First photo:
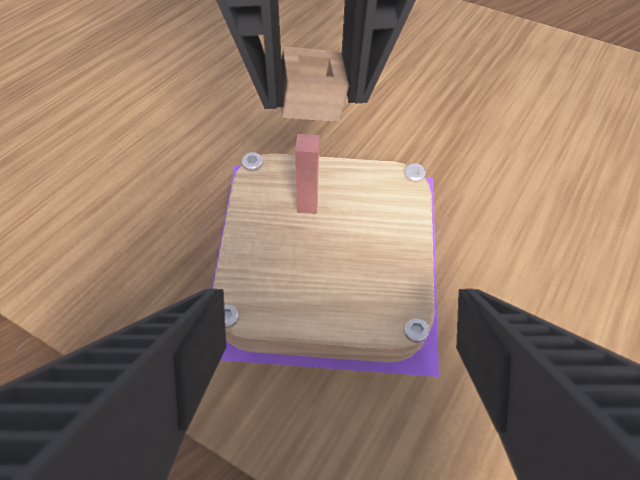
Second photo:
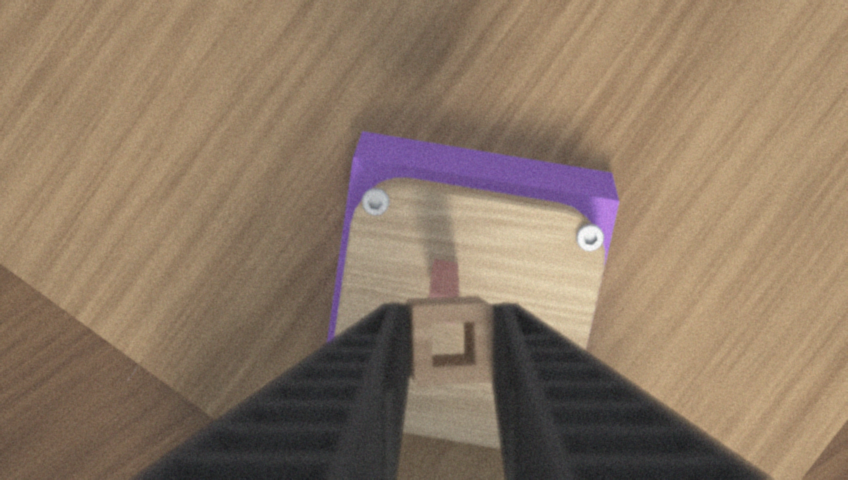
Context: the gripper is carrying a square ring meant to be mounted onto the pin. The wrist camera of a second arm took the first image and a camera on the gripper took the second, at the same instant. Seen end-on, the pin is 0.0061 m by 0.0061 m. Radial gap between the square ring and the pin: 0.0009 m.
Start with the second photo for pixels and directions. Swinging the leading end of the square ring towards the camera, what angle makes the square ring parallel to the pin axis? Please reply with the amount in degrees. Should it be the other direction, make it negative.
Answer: 9.7
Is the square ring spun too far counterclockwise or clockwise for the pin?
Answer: Counterclockwise
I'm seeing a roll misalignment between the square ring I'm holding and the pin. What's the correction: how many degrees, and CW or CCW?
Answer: 9.8° CW
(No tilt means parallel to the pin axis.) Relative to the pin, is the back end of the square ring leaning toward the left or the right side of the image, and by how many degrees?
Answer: Toward the right side, 9.8 degrees
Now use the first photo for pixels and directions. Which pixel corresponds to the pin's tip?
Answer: (307, 143)
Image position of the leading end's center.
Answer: (308, 102)
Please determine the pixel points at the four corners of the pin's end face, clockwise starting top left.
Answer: (297, 133), (319, 135), (317, 152), (295, 151)
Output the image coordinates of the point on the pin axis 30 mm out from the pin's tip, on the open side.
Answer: (307, 56)
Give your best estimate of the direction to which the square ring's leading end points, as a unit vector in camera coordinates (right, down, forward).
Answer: [-0.17, 0.65, 0.74]
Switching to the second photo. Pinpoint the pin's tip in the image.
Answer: (443, 309)
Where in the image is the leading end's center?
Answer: (443, 334)
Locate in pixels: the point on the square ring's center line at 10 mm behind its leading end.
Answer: (453, 343)
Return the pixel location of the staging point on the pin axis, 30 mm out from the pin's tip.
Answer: (441, 362)
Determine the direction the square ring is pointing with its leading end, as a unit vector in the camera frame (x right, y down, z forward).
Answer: [-0.14, -0.06, 0.99]
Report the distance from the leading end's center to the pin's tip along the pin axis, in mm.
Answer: 15.4 mm
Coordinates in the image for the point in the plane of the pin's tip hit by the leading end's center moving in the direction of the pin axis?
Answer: (444, 309)
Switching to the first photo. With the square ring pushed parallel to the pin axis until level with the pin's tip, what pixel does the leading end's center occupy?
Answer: (308, 143)
